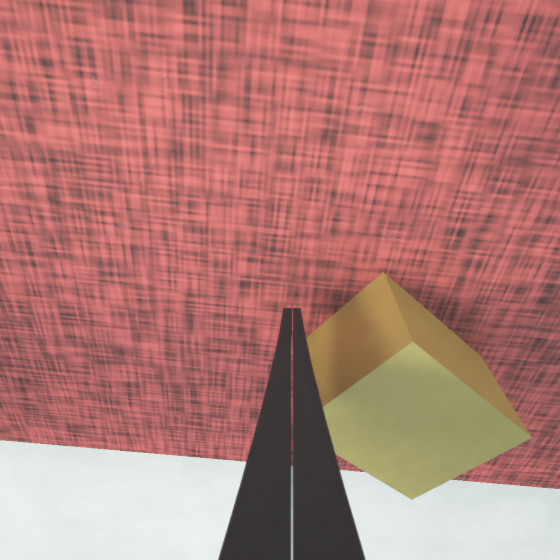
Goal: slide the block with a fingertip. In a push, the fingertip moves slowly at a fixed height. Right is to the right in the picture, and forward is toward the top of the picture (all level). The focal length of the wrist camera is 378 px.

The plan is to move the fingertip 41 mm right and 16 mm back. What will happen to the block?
It slides, and turns clockwise by about 20° (seen from above).
